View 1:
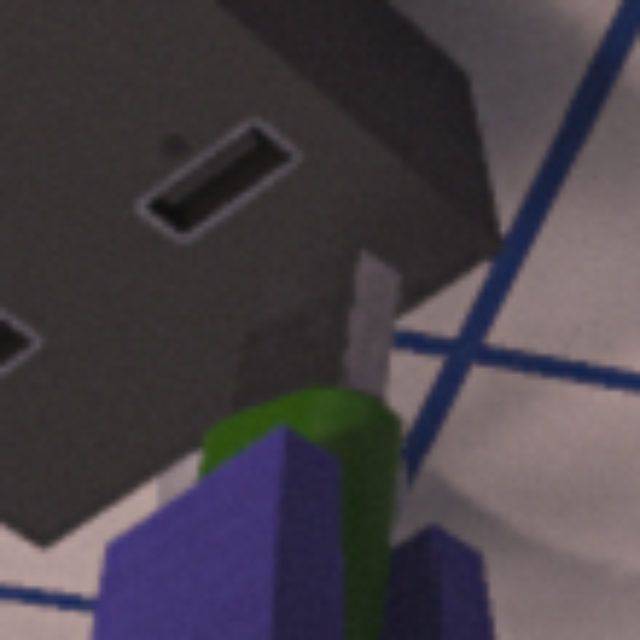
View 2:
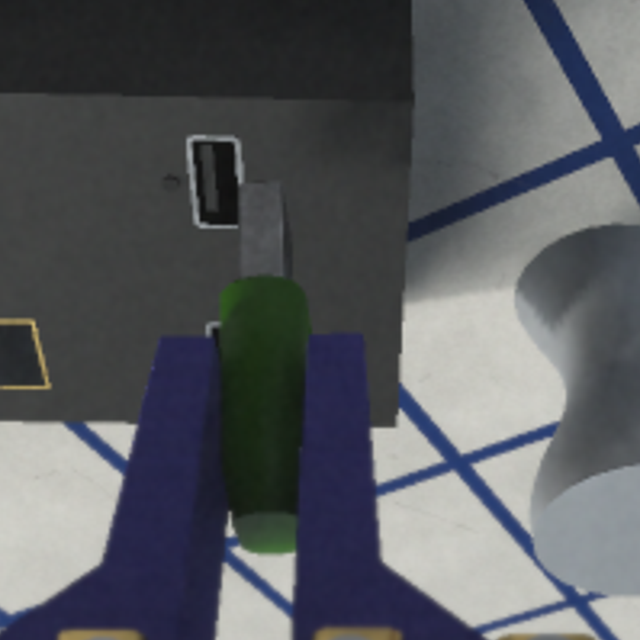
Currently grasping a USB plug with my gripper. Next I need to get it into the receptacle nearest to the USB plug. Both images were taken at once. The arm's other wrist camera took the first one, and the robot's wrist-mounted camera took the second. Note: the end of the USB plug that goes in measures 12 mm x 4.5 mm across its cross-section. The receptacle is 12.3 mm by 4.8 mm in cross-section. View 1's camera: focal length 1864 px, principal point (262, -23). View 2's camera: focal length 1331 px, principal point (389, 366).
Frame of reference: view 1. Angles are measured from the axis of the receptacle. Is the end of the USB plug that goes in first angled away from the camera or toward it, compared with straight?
toward
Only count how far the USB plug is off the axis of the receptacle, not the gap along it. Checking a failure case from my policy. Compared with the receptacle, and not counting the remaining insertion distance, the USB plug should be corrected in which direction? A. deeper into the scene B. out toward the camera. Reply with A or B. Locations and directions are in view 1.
B
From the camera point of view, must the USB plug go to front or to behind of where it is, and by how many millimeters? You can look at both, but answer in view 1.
To front, 1.8 mm
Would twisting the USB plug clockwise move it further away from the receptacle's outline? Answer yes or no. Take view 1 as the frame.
No
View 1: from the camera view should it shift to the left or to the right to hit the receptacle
to the left
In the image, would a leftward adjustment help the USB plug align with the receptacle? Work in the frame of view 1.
Yes
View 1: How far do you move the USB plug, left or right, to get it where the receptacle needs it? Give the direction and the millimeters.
7.8 mm left
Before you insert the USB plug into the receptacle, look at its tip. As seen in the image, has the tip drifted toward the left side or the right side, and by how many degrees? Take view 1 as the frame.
The right side, 12 degrees
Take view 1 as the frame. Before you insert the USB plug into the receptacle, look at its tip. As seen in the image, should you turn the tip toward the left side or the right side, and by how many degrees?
The left side, 12 degrees
